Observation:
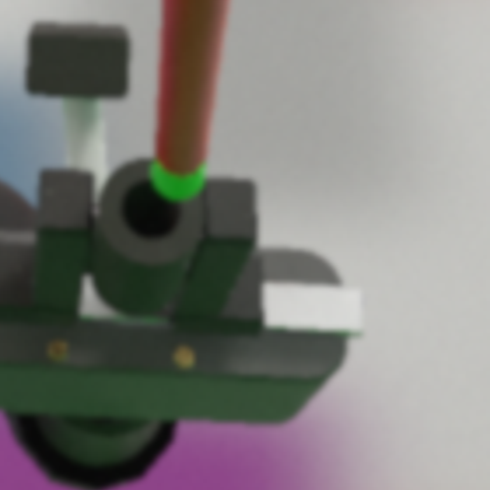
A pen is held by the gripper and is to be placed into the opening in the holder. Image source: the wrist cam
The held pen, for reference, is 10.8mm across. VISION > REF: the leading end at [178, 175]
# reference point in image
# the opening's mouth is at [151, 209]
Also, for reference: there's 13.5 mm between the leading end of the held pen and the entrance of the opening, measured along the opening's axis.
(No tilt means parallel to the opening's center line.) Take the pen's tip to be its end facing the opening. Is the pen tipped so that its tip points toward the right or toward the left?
Its tip points toward the right.

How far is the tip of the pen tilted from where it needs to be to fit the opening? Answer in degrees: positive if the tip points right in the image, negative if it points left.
+3.9°

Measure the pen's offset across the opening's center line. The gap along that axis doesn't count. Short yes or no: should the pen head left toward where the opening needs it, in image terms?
Yes

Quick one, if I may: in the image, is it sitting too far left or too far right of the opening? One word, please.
right

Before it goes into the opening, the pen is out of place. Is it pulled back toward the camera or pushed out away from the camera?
Pushed out

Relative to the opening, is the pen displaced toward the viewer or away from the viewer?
Away from the viewer
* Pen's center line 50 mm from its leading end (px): [187, 78]
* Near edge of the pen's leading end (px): [172, 195]
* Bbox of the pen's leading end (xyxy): [157, 155, 199, 196]
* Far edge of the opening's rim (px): [159, 180]
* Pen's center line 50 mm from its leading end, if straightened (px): [208, 75]
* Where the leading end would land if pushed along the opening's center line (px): [171, 197]
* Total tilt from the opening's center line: 4.4°
